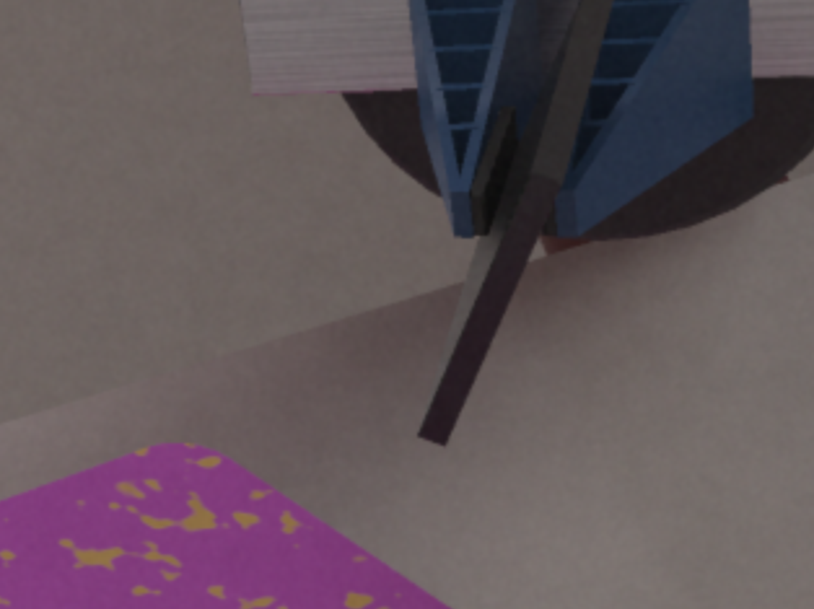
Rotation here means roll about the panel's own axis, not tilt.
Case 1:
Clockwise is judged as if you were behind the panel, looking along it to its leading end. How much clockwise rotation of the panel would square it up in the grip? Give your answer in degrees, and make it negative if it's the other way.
24
